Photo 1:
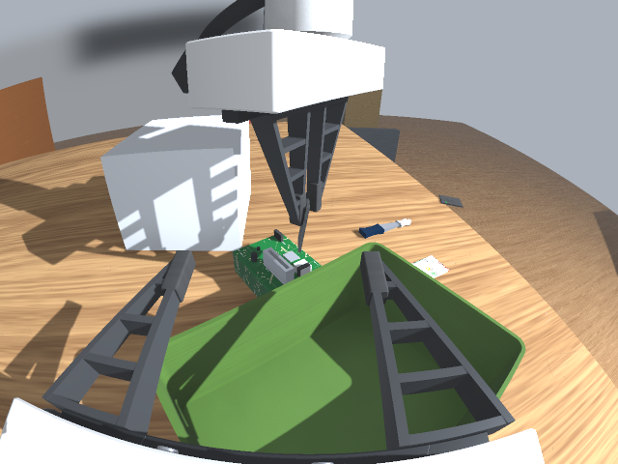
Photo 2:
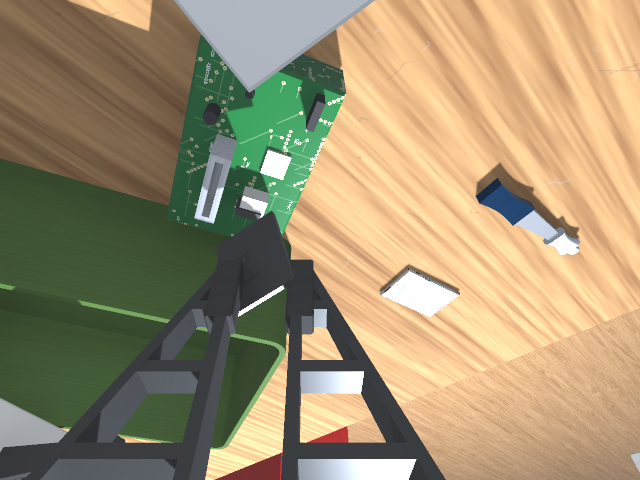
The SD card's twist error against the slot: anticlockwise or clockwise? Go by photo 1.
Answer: The twist error is clockwise.
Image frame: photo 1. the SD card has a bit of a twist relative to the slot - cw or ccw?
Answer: cw
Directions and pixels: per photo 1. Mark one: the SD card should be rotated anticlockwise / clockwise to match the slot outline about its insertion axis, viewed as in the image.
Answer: anticlockwise
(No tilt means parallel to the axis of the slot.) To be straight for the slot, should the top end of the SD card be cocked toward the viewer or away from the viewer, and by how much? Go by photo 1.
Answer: Toward the viewer, 13°
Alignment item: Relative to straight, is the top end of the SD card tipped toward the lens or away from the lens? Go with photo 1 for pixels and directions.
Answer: The top end is tipped 13° away from the lens.
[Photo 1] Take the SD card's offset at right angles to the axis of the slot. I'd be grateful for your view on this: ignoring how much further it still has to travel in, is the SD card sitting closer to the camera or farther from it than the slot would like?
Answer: farther
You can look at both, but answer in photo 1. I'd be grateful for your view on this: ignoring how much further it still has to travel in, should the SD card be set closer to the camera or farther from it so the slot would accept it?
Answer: closer
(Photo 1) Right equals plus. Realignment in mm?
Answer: -14.8 mm
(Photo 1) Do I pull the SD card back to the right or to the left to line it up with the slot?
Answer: left
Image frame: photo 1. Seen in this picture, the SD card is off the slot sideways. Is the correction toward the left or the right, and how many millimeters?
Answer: Toward the left, 14.8 mm
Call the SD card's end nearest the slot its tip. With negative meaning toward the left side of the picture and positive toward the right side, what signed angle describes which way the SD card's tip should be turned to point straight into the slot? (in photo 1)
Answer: +9°
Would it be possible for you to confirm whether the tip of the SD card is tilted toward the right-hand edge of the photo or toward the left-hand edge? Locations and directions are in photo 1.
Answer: It is tilted toward the left-hand edge.
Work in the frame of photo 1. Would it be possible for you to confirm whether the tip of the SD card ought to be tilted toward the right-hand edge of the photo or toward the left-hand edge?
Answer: It ought to be tilted toward the right-hand edge.
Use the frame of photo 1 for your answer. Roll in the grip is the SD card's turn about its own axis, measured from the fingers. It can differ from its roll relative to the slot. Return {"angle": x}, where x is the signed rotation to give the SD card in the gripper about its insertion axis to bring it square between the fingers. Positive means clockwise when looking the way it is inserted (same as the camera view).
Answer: {"angle": 30}
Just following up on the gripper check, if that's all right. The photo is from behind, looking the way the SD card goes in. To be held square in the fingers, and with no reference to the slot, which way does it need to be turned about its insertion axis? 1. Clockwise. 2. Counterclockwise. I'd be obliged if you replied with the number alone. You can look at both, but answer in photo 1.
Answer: 1
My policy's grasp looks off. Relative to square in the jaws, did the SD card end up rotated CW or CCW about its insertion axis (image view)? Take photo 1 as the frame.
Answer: CCW
